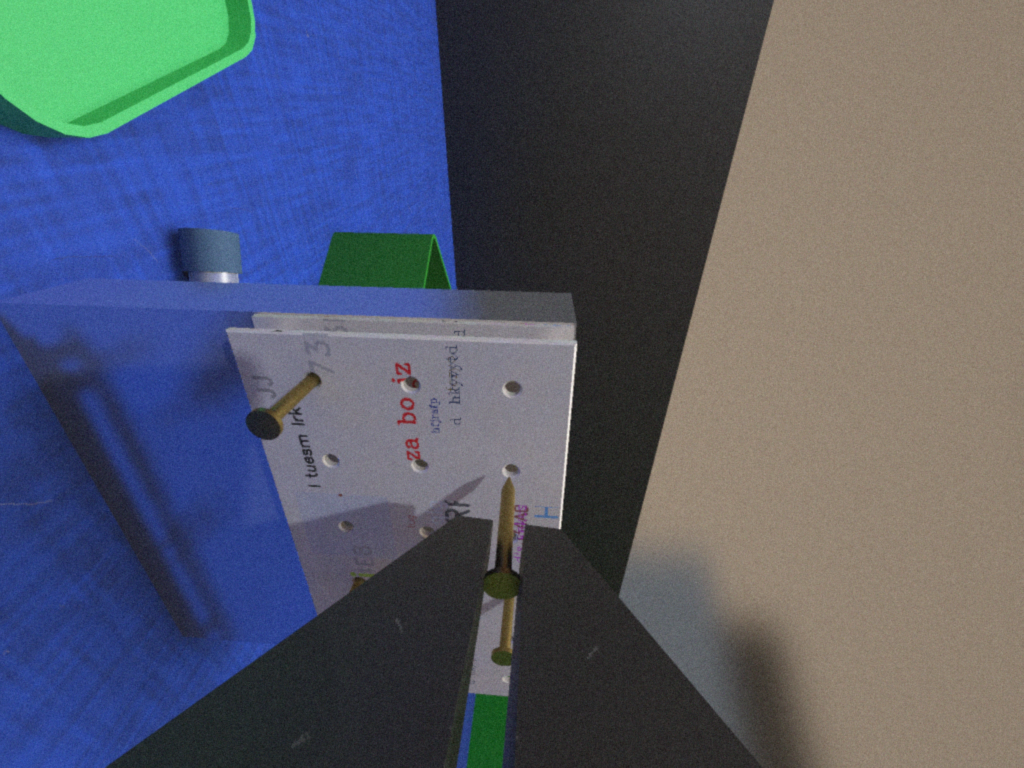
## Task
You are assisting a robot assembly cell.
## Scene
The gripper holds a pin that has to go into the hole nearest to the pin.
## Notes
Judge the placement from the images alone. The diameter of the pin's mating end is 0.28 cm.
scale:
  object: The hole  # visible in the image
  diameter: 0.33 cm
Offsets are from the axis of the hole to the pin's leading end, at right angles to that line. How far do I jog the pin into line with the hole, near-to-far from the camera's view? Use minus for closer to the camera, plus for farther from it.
+4 mm
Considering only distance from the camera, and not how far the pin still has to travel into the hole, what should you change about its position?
Move it farther from the camera
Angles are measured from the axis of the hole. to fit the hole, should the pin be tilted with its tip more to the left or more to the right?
right
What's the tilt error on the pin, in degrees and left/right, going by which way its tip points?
2° left
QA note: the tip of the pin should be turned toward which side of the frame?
Right
